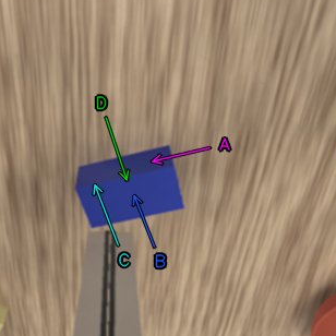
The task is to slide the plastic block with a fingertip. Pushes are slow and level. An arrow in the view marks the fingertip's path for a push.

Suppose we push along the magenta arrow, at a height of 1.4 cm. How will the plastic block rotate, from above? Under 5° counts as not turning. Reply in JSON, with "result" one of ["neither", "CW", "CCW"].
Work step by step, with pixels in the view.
The push goes from (210, 147) to (152, 161).
In the view, it goes mostly left.
The center of mass is at (130, 186).
The push's line passes above the center of mass.
Pushing left, above the center of mass, turns it counterclockwise.
Answer: {"result": "CCW"}
